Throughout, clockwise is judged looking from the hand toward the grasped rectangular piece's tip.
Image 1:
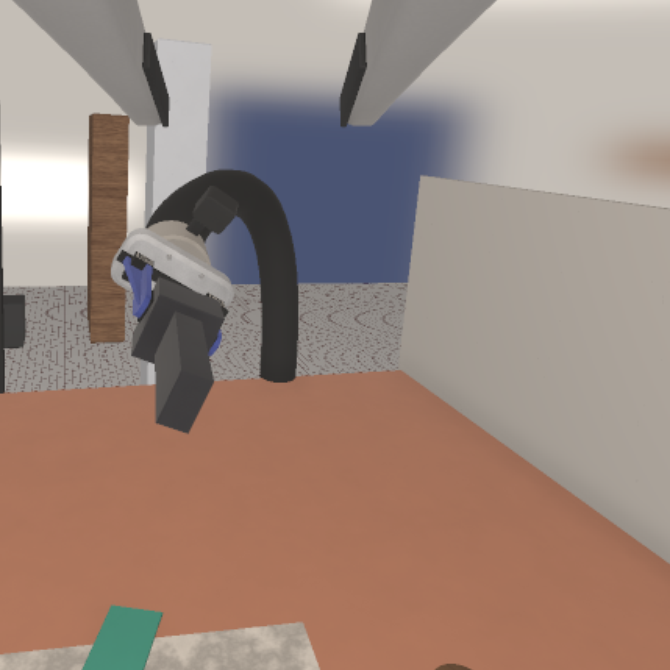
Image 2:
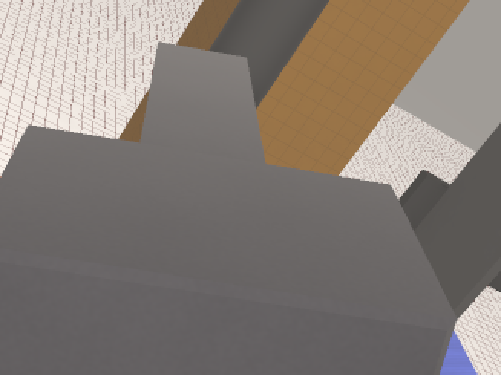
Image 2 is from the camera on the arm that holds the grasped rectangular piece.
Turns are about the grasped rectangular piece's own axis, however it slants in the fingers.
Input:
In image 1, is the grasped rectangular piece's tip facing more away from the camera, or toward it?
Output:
Toward

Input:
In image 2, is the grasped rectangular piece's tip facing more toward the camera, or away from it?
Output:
Away

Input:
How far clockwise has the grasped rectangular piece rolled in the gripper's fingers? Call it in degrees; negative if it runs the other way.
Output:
8

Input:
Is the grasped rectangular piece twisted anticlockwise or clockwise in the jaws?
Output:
Clockwise
